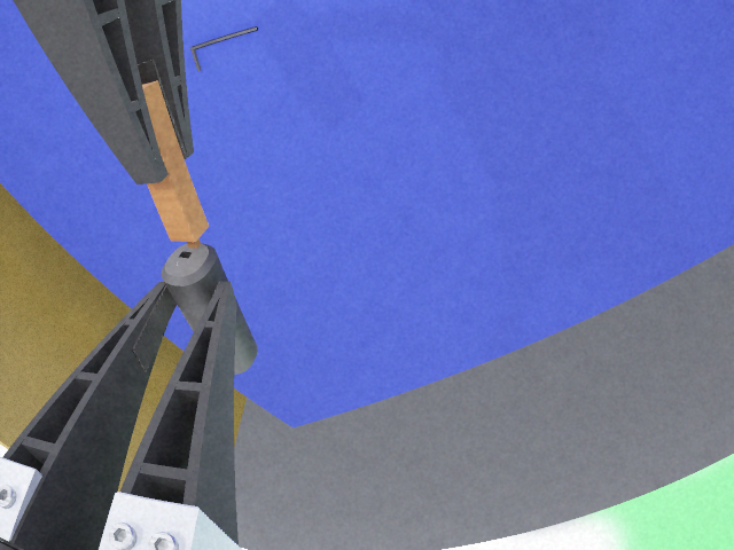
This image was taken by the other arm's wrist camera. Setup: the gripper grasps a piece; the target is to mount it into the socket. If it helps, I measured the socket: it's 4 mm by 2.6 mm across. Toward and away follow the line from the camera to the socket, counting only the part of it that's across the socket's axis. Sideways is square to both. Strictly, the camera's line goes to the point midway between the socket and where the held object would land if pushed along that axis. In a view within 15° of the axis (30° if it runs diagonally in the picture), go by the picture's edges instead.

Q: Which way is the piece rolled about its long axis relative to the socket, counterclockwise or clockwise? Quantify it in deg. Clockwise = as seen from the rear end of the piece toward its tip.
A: Unclear from this view: somewhere between 20.0° clockwise and 19.0° counterclockwise. A closer look or another angle would help.
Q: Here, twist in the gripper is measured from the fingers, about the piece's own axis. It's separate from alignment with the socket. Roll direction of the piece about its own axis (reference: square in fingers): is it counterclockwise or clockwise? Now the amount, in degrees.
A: Unclear from this view: somewhere between 9.0° clockwise and 31.0° counterclockwise. I'd look again from closer, or from another side.
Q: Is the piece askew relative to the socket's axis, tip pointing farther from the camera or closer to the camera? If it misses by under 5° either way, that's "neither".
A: Closer
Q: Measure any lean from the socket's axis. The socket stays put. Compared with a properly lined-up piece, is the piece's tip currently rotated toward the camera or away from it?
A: The tip is rotated 6.7° toward the camera.
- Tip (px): (195, 246)
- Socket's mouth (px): (185, 254)
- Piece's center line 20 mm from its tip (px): (172, 191)
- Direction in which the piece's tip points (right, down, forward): [0.11, 0.75, 0.65]
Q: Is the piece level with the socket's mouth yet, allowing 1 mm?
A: Yes
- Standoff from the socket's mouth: 0.9 mm
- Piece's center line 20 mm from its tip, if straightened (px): (173, 194)
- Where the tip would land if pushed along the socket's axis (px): (196, 248)
